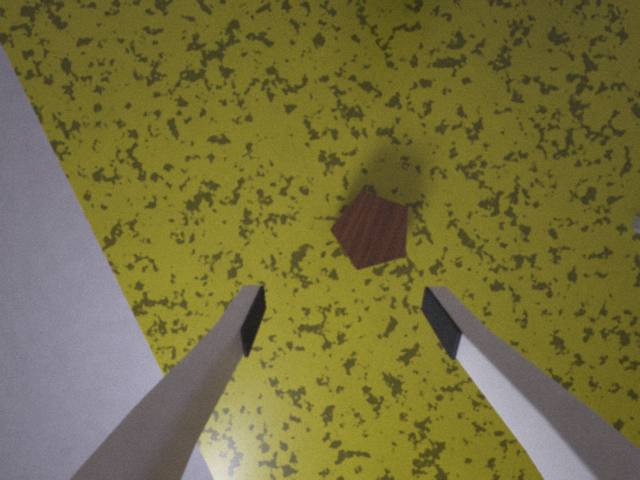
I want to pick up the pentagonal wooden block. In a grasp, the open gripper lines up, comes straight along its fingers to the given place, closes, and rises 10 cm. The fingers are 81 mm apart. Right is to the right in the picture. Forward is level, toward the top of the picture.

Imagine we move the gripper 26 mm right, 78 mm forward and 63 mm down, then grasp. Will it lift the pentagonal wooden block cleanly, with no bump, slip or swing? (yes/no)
no
